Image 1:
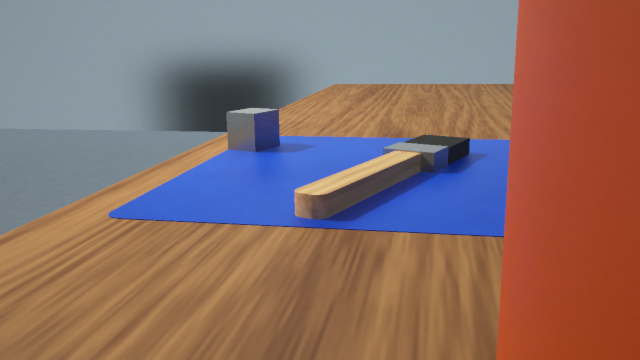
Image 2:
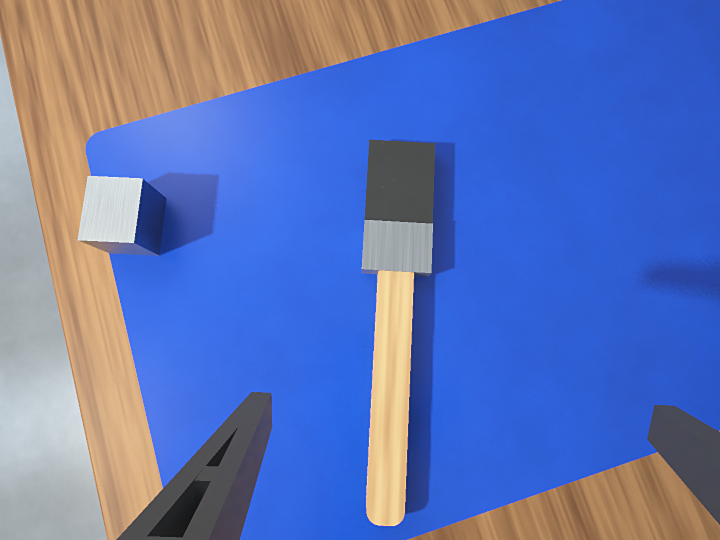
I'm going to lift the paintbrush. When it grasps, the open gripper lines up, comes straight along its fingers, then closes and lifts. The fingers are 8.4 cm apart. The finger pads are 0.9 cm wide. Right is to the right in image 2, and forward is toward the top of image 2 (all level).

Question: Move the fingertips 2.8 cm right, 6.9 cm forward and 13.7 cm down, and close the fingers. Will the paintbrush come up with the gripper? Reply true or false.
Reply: false

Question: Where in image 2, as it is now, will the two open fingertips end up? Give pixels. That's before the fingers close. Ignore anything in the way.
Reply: [374, 245] and [532, 250]
